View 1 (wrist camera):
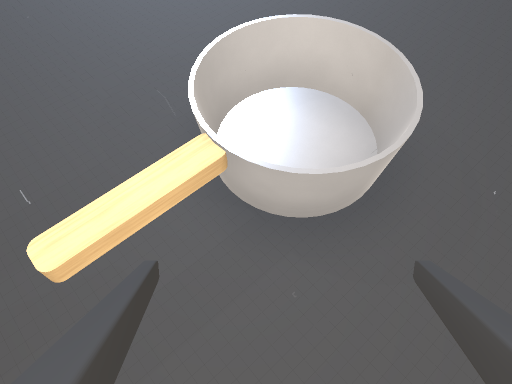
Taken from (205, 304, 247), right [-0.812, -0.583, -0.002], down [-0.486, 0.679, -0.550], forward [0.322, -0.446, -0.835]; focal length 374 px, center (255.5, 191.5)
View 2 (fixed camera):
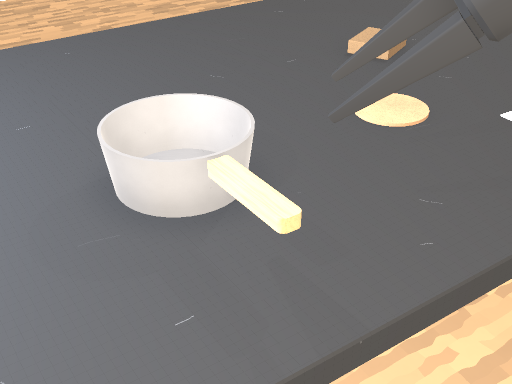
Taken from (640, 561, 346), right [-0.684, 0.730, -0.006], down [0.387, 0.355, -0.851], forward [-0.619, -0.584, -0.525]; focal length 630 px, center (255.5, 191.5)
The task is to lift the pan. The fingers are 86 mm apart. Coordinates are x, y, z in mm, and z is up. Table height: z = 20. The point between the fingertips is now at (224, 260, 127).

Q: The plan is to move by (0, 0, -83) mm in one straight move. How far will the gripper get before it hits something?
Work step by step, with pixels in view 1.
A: Path of the gripper's tip: (286, 269) to (275, 329)
Height above the table: 107 mm to 24 mm
Nothing is in the way.
Answer: All the way

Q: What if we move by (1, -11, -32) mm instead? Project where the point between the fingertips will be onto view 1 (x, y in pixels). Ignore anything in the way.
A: (293, 274)

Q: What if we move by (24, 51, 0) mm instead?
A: (123, 356)

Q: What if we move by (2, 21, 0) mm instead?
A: (242, 316)

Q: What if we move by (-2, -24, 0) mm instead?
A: (326, 220)

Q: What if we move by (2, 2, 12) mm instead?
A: (278, 255)

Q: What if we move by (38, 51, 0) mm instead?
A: (93, 328)

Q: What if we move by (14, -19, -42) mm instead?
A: (277, 255)
